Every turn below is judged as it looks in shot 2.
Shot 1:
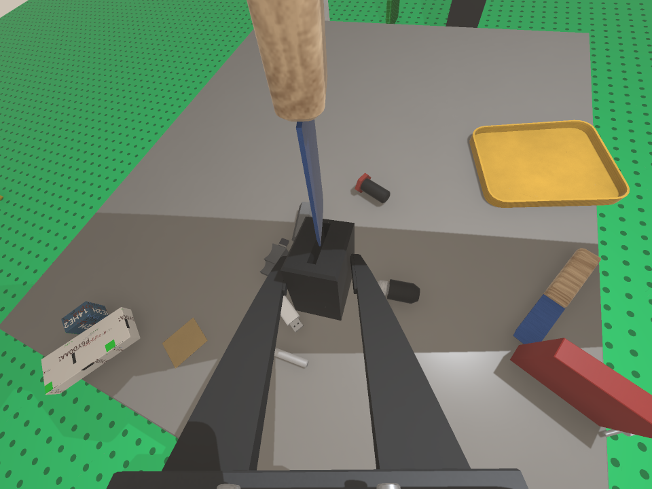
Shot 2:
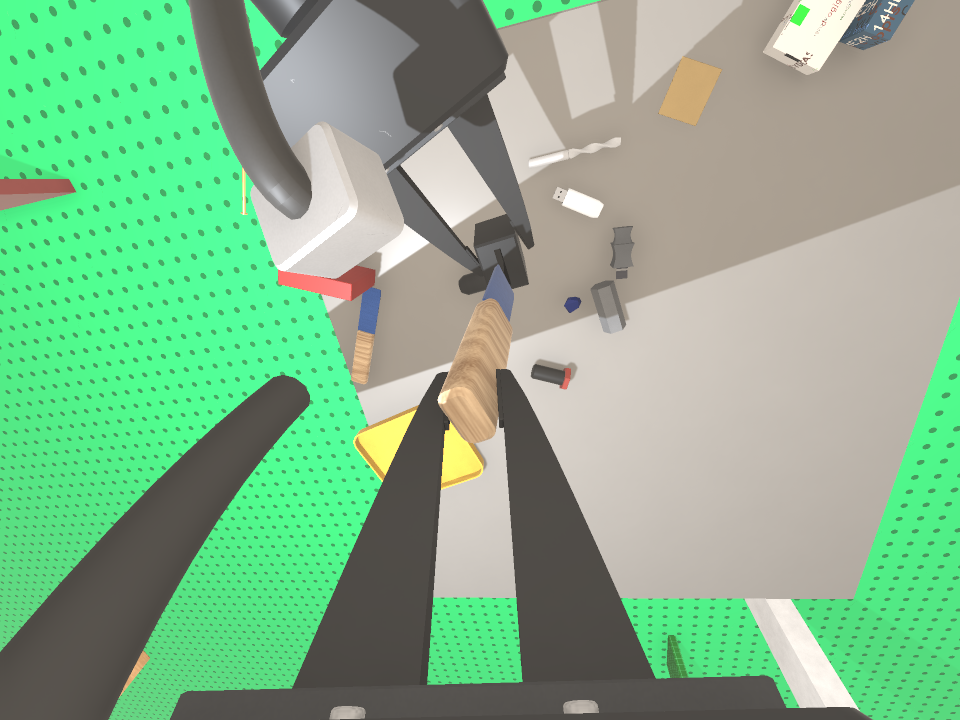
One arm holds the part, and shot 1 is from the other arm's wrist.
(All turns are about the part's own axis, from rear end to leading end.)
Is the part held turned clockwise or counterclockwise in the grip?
counterclockwise
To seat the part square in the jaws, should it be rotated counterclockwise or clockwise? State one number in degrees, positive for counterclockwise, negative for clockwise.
-26
